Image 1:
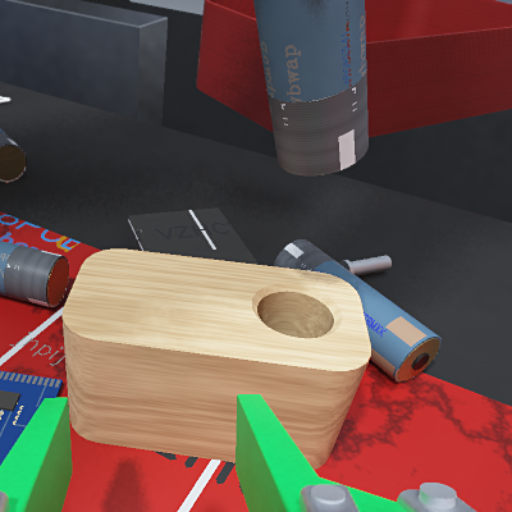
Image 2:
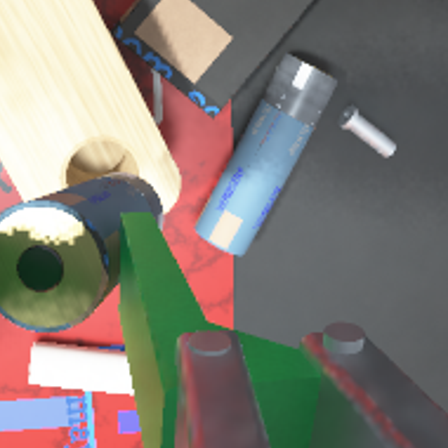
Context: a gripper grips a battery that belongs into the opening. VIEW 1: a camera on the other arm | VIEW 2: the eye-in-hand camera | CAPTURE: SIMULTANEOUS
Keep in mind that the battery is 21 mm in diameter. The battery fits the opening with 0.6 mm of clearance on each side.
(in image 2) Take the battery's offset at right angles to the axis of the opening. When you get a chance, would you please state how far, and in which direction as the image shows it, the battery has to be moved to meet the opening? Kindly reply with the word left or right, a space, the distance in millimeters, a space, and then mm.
left 2 mm
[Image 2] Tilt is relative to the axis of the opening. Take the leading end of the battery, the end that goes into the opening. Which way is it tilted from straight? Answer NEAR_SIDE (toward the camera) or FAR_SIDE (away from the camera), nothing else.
FAR_SIDE
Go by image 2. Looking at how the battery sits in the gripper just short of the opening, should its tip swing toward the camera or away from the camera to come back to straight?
Its tip should swing 17° toward the camera.
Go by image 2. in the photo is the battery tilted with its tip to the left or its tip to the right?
right
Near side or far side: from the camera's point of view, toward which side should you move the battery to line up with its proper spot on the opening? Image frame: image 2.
Far side
